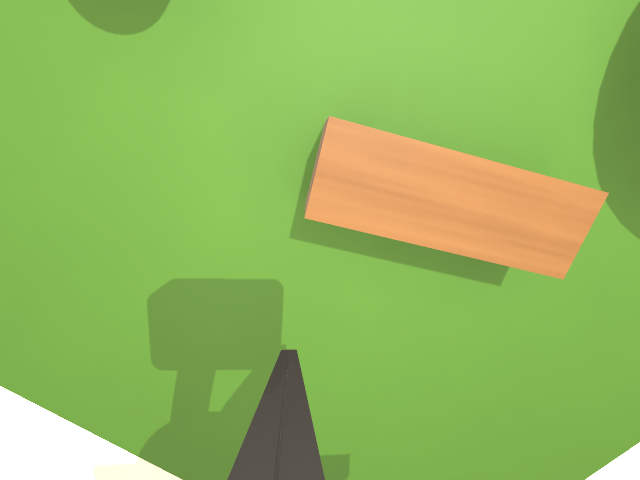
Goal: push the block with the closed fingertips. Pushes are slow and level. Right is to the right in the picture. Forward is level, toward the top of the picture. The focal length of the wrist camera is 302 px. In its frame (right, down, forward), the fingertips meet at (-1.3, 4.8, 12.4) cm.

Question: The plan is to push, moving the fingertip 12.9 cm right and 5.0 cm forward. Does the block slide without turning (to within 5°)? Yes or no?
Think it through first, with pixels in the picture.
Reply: The push goes from (289, 356) to (628, 237).
In the picture, it goes mostly right.
The center of mass is at (440, 198). Projected to the push's height, it's at (450, 202).
The push's line passes below the center of mass.
Pushing right, below the center of mass, turns it counterclockwise.
Answer: No

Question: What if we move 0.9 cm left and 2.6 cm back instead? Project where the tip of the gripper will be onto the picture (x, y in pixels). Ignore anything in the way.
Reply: (270, 407)
